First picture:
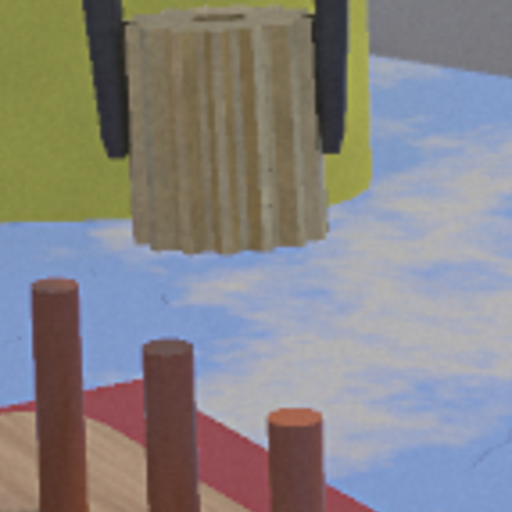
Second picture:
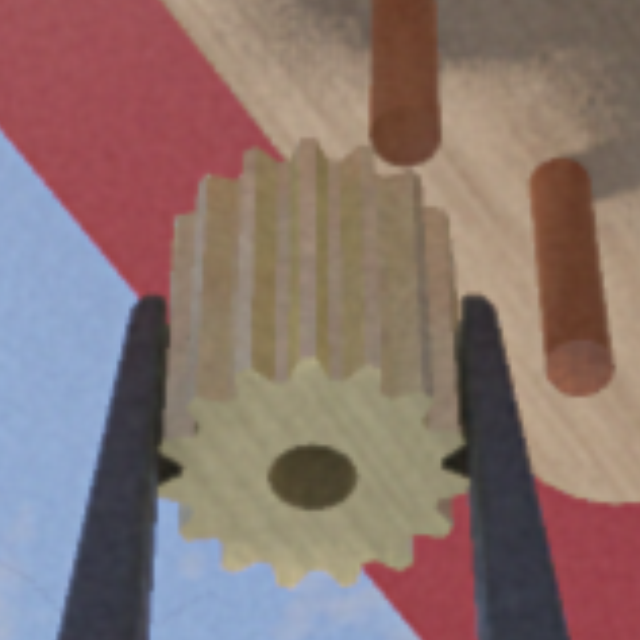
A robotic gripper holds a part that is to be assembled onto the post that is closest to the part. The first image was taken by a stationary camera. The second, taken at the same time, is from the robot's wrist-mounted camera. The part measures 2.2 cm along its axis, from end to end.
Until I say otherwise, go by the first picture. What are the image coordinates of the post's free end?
(167, 347)
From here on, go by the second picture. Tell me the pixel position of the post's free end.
(405, 136)
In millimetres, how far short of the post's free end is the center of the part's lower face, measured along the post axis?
10 mm
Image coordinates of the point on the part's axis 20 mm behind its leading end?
(312, 458)
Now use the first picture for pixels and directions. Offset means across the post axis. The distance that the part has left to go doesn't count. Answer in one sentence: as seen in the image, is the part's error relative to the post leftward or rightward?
Its error is rightward.
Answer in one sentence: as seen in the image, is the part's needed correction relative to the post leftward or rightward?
Its needed correction is leftward.
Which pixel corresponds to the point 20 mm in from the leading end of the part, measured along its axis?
(219, 34)
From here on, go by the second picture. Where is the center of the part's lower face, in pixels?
(312, 251)
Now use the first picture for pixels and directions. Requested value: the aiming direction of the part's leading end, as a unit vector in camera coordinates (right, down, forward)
[0.06, 1.00, 0.04]
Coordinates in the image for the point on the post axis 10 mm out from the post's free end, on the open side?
(163, 249)
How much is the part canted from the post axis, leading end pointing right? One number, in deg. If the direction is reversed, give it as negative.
1
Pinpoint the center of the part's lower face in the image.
(230, 236)
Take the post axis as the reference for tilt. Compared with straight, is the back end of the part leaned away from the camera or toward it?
Away from the camera
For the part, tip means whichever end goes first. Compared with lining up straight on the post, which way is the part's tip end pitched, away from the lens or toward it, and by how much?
Toward the lens, 6°
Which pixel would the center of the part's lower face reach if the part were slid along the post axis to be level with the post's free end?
(234, 338)
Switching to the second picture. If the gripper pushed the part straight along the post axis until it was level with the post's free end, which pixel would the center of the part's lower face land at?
(315, 169)
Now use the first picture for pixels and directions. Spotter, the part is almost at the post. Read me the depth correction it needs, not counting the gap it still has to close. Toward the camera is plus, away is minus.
+2 mm
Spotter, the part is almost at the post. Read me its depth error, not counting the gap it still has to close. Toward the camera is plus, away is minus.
-2 mm
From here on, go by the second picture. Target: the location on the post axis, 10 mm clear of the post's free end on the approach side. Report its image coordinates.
(406, 213)
